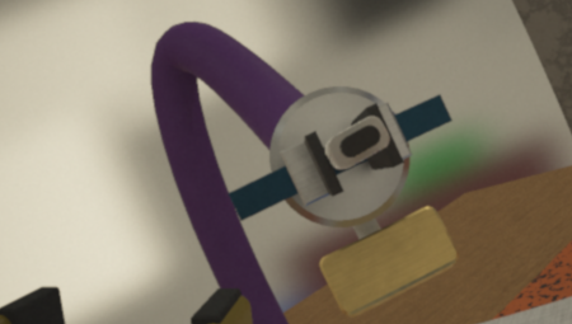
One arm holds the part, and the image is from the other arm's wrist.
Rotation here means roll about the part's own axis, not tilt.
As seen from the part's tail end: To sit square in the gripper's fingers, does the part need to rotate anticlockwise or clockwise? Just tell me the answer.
Anticlockwise
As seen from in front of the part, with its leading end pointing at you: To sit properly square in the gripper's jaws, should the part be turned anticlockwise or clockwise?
Clockwise
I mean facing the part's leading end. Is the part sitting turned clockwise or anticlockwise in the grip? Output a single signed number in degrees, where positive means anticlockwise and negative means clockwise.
4
